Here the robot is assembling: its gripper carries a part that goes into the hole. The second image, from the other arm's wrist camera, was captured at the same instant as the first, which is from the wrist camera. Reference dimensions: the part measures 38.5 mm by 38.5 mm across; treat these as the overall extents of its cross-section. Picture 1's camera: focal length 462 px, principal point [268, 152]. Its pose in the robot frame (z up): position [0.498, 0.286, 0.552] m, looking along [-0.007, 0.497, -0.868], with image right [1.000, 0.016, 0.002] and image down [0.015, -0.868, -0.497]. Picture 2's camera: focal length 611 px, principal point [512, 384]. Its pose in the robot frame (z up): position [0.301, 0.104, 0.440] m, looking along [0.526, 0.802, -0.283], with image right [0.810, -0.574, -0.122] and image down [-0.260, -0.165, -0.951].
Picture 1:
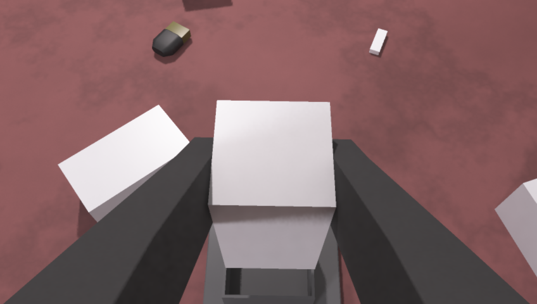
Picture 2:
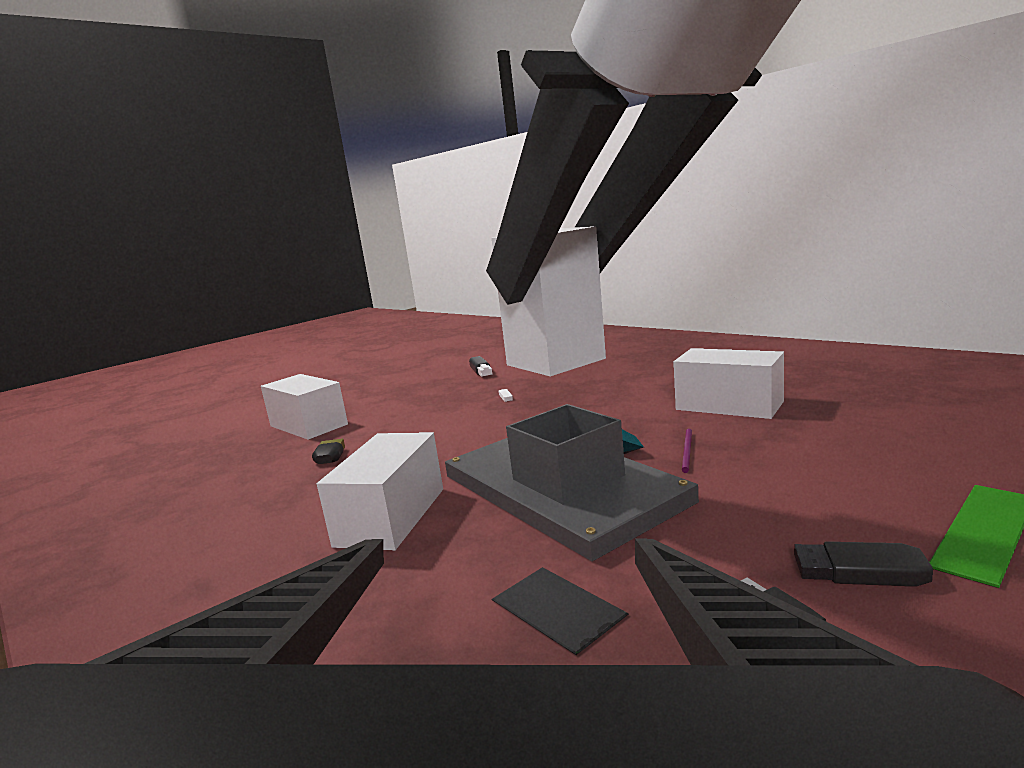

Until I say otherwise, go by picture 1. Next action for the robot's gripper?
It's lined up and straight, so guide it straight in.
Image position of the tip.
[270, 226]
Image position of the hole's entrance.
[268, 252]
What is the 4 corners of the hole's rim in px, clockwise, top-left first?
[229, 213], [309, 214], [311, 296], [224, 294]
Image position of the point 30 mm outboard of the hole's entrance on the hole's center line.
[269, 232]
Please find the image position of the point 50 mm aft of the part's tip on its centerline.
[272, 176]
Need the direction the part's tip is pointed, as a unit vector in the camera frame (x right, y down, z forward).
[0.00, 0.49, 0.87]
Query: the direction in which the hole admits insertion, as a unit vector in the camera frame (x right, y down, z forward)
[0.00, 0.50, 0.87]
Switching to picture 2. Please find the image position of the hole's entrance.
[562, 423]
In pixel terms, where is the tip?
[555, 361]
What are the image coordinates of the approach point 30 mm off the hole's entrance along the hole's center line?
[557, 371]
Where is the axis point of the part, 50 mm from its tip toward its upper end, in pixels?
[546, 269]
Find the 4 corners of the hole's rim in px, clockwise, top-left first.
[509, 426], [566, 405], [617, 420], [557, 444]
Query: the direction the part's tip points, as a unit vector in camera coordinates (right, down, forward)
[0.12, 0.95, 0.29]
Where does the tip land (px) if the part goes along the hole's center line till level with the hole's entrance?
[562, 422]
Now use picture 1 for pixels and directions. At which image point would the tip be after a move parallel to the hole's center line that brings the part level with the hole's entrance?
[270, 250]
